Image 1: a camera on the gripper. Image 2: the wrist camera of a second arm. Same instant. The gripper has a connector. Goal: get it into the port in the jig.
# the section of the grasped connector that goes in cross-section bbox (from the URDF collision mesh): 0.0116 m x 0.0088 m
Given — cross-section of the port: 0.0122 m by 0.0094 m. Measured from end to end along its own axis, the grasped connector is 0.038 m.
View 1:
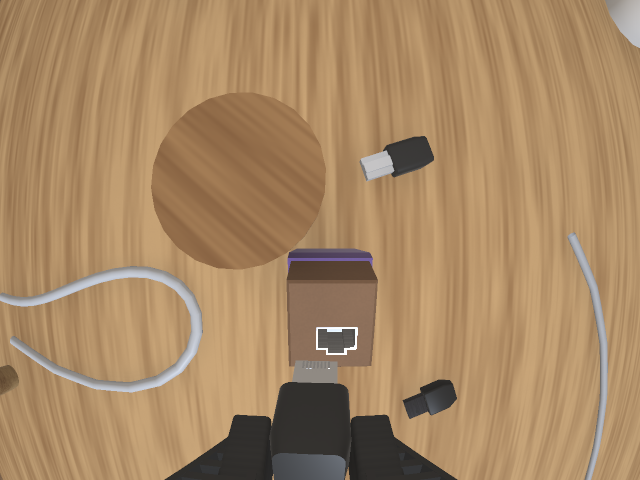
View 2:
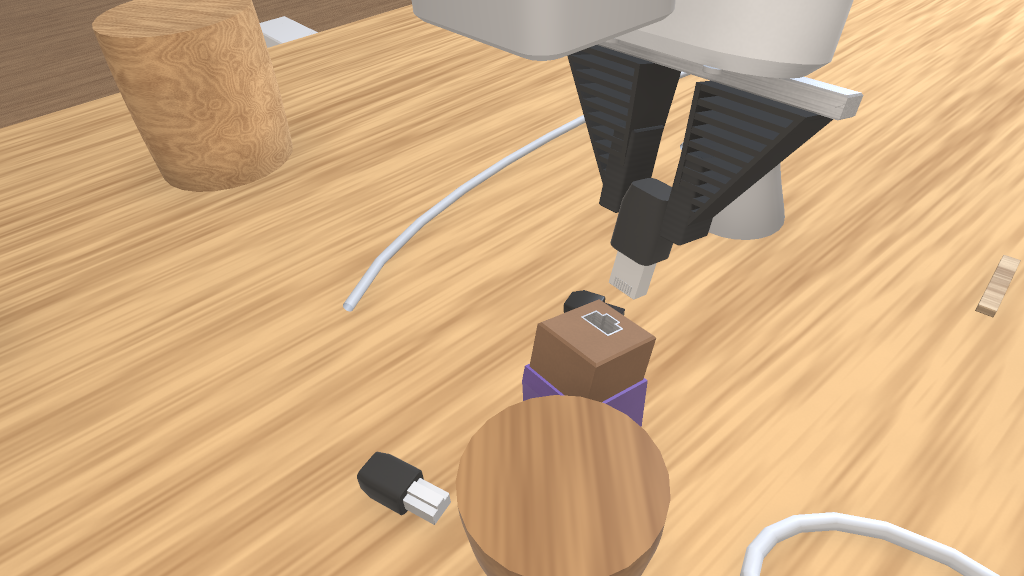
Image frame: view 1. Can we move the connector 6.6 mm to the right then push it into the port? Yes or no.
Yes. It's already straight, so go ahead.
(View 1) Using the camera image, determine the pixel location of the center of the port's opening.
(336, 338)
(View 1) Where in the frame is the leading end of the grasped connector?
(316, 369)
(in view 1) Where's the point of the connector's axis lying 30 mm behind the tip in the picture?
(310, 446)
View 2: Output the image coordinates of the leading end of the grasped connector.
(627, 289)
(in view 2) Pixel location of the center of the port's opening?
(601, 322)
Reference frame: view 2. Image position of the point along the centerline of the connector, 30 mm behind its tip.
(651, 210)
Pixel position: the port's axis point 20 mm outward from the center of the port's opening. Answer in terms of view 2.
(614, 275)
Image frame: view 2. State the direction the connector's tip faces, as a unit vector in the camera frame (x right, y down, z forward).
[-0.16, 0.83, 0.54]
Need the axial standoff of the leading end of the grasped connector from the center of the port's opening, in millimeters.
18.3 mm
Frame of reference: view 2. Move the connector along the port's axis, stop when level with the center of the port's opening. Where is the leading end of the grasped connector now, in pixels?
(615, 332)
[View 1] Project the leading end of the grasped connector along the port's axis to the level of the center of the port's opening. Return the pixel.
(316, 338)
